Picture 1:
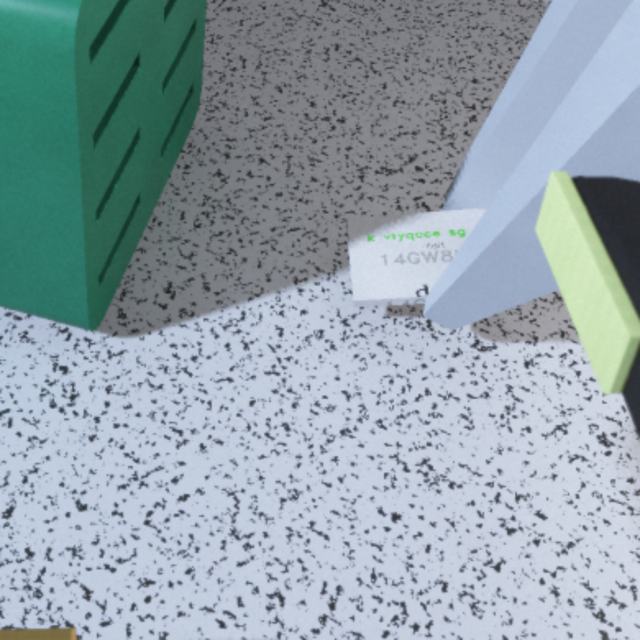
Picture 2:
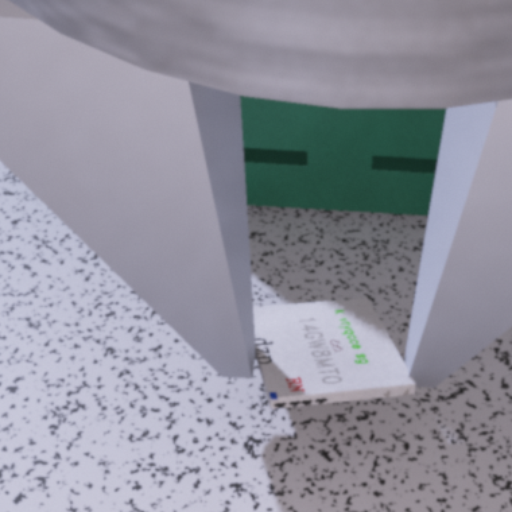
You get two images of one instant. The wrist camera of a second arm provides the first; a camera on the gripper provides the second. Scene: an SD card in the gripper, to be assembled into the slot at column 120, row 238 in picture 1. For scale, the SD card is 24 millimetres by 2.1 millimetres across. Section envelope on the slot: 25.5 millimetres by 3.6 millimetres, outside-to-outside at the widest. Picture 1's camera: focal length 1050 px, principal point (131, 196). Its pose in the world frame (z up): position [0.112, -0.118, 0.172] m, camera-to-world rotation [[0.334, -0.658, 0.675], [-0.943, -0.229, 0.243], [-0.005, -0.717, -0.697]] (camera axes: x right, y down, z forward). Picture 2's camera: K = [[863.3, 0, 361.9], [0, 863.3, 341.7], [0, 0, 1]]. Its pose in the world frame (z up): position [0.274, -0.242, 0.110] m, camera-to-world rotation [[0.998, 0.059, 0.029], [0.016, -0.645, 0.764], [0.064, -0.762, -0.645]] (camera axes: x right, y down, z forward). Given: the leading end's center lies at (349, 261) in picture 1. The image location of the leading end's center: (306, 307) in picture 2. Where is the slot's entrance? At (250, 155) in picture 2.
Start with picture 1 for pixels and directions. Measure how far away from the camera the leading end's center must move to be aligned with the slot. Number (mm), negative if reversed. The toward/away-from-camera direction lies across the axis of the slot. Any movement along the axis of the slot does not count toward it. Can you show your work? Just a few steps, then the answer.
Picture 1: leading end at (349, 261), slot at (120, 238)
Picture 2: leading end at (306, 307), slot at (250, 155)
Let g be the gap along the axis, d the offset away from picture 1's camera, and s the offset downward in picture 1
s ≈ -6.7 mm
In picture 1 it looks 48.0 mm out along the axis: 0.97 g + 0.24 d = 48.0
In picture 2 it looks 16.5 mm across the axis (right is positive): 0.82 d - 0.58 s = 16.5
Solving: g = 45.7 mm, d = 15.4 mm
=> -15.4
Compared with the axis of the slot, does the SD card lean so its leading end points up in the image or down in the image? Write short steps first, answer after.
Leading end at (349, 261)
20 mm back along its center line: (448, 254)
If it were straight, that would be at (446, 284)
The difference has a component of 29.3 px up in the image
At about 4.84 px/mm, that's 29.3 / 4.84 = 6.1 mm
Its back end leans asin(6.1 / 20) = 18° that way, so its leading end points down in the image
=> down
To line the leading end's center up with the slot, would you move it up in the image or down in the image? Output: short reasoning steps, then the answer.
Leading end at (349, 261), slot at (120, 238)
Gap along the axis ≈ 45.7 mm
Pushed straight in, it lands at (144, 212)
Its miss has a component of 31.2 px up in the image
Scale that way ≈ 4.68 px/mm
Offset = 31.2 / 4.68 = 6.7 mm
=> down
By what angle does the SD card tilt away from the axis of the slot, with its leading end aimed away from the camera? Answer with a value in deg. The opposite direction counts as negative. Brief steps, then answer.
If it were straight, the SD card would be seen about 89° from end-on
It's seen about 90° from end-on
Its back end leans 90 - 89 = 1° farther from the camera, so its leading end points closer to the camera
=> -1
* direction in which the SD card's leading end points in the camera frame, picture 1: [-0.98, 0.08, 0.19]
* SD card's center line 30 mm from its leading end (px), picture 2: (342, 390)
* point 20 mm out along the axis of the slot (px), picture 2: (240, 201)
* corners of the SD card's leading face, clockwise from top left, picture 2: (244, 307), (367, 297), (367, 307), (244, 316)
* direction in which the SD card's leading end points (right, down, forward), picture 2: [-0.25, -0.49, 0.84]
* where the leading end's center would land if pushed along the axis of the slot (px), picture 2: (317, 186)
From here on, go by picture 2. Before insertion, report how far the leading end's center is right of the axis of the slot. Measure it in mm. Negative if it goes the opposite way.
16.1
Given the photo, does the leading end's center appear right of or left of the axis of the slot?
right
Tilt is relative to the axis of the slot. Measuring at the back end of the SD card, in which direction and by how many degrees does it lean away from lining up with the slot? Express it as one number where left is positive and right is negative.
-12°
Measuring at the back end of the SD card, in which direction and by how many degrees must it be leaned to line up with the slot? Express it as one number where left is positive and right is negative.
+12°
